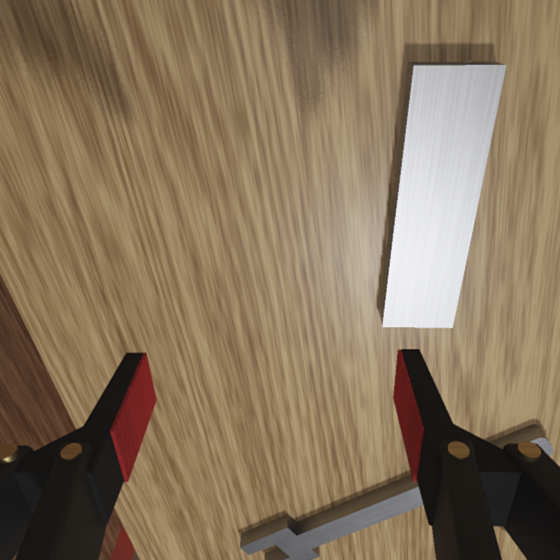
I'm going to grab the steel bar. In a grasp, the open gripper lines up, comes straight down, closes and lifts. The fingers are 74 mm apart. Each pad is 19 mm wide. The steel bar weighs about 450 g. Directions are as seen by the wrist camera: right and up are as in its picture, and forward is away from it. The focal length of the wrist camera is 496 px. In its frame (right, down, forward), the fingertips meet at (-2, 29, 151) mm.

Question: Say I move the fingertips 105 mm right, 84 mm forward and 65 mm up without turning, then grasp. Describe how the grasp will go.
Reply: A finger hits the steel bar on the way in.

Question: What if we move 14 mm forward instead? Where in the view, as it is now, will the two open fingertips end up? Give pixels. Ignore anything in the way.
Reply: (163, 368) and (385, 365)

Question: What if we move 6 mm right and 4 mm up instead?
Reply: (172, 362) and (415, 359)

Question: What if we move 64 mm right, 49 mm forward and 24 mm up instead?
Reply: (340, 293) and (526, 290)
